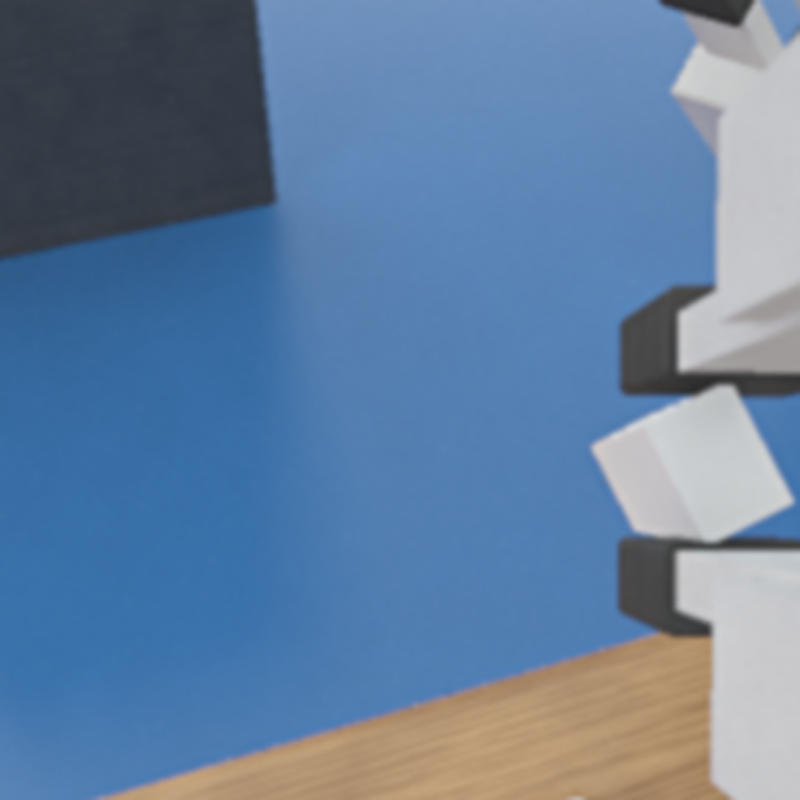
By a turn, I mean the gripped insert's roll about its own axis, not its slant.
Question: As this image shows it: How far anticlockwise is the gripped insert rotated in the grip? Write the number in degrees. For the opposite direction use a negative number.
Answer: 27.7
